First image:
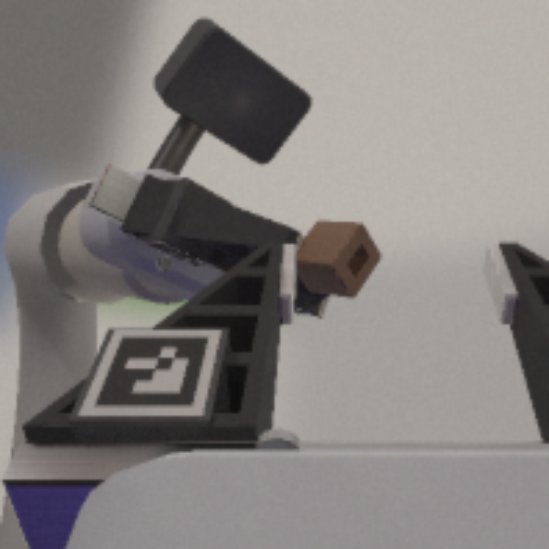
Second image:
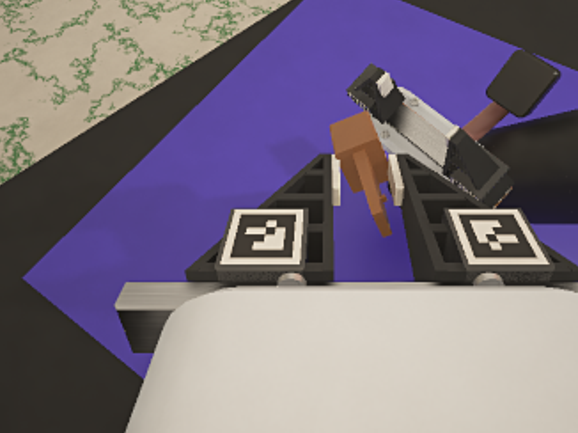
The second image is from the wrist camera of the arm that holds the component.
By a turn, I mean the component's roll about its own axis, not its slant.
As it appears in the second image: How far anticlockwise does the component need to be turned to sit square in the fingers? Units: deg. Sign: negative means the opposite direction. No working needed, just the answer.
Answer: -22.1
